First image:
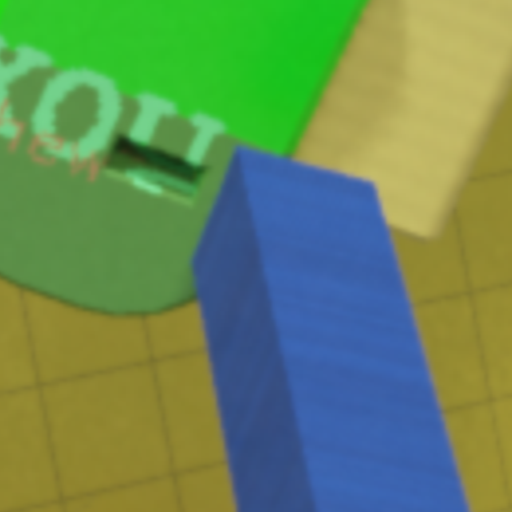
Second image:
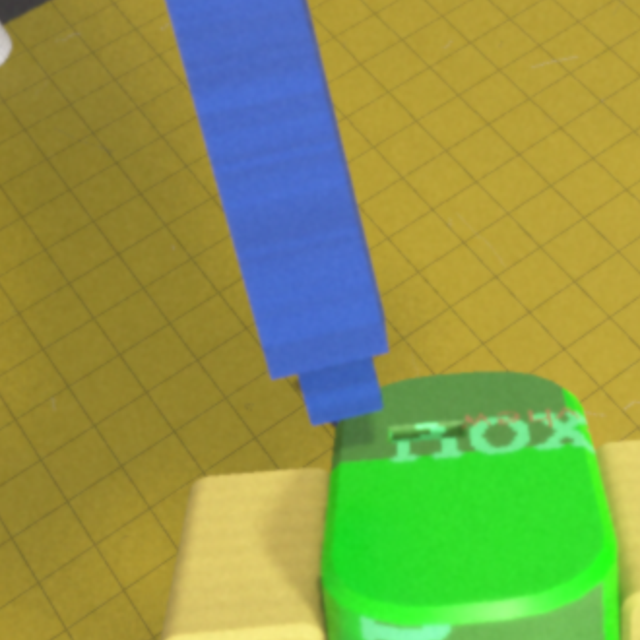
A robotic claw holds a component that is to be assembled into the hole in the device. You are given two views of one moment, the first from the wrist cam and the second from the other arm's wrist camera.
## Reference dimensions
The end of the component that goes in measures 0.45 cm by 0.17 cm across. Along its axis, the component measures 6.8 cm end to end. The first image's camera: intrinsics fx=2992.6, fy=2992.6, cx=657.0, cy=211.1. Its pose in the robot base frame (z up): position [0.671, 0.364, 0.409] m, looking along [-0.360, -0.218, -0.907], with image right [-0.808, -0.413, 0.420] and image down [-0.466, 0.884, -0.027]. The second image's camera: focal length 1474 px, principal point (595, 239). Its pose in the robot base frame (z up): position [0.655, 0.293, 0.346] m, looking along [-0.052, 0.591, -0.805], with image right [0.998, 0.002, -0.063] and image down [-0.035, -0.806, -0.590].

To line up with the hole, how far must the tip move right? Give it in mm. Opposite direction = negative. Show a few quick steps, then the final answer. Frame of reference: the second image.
Tip at (347, 412), hole at (426, 431)
Gap along the axis ≈ 3.8 mm
Pushed straight in, it lands at (353, 466)
Its miss has a component of 76.5 px left
Scale that way ≈ 15.72 px/mm
Offset = 76.5 / 15.72 = 4.9 mm
=> 4.9

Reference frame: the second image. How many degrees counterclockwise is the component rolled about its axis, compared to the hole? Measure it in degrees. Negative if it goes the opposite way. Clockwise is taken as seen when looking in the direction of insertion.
4

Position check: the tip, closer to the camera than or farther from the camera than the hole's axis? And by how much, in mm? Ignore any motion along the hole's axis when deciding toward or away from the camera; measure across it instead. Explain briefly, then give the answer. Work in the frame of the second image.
The second image: tip at (347, 412), hole at (426, 431)
The first image: tip at (271, 172), hole at (155, 169)
Let g be the gap along the axis, d the offset away from the second image's camera, and s the offset to the right in the second image
s ≈ -4.9 mm
In the second image it looks 1.7 mm out along the axis: 0.89 g + 0.45 d + 0.01 s = 1.7
In the first image it looks -0.4 mm out along the axis: 0.45 g + 0.87 d - 0.22 s = -0.4
Solving: g = 3.8 mm, d = -3.7 mm
=> closer, 3.7 mm

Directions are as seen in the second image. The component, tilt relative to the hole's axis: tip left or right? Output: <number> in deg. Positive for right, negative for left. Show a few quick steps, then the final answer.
Tip at (347, 412)
20 mm back along its center line: (266, 103)
If it were straight, that would be at (316, 98)
The difference has a component of 50.2 px left
At about 17.74 px/mm, that's 50.2 / 17.74 = 2.8 mm
Its back end leans asin(2.8 / 20) = 8° that way, so its tip points right
=> 8
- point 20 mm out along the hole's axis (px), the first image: (136, 370)
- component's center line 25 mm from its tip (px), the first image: (341, 470)
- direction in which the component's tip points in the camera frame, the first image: [-0.22, -0.52, 0.83]
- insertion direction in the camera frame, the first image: [-0.11, -0.46, 0.88]
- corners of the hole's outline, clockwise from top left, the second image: (390, 427), (462, 421), (463, 435), (390, 441)
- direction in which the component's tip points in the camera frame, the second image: [0.18, 0.92, 0.34]
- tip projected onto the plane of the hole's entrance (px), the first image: (272, 138)
